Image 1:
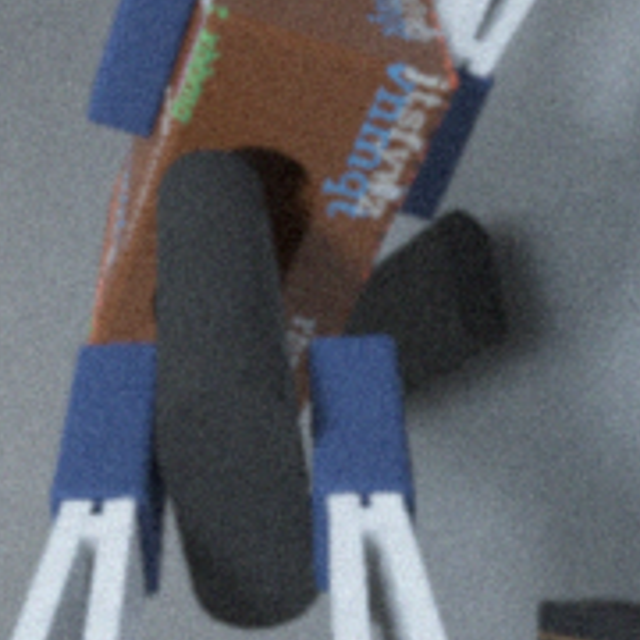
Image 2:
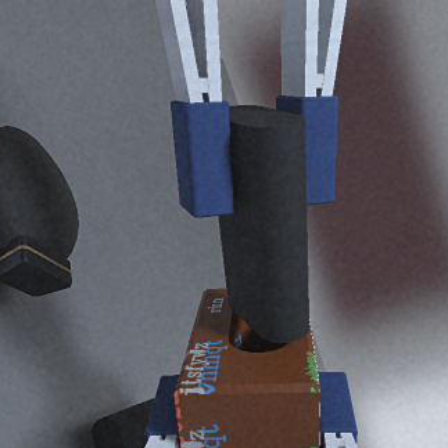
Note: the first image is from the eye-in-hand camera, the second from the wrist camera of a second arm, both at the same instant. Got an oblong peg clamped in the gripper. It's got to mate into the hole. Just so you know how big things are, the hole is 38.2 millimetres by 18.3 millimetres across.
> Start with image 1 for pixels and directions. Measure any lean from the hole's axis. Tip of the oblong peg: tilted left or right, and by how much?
Left by 3.1°

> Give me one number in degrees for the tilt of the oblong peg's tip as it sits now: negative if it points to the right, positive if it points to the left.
+3.1°

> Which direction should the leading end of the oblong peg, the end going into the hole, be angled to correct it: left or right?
right

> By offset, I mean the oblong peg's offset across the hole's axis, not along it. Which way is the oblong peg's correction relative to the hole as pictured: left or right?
Right

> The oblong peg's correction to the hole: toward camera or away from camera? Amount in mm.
Away from camera, 2.1 mm.

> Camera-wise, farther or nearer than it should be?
Nearer

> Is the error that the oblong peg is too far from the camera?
No

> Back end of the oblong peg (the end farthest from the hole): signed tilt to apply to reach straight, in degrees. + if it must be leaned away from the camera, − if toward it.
3.6°

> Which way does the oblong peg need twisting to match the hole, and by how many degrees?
Clockwise, 28.5°

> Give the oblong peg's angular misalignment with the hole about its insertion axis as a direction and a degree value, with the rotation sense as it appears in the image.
anticlockwise 28.5 deg

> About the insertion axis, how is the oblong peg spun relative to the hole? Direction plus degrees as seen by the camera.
CCW 28.5°

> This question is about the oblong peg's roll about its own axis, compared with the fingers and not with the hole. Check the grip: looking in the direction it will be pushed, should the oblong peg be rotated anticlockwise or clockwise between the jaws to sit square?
It should be rotated clockwise between the jaws.

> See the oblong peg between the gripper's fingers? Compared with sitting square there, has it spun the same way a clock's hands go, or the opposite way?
It has spun the opposite way to a clock's hands, by 7.1°.
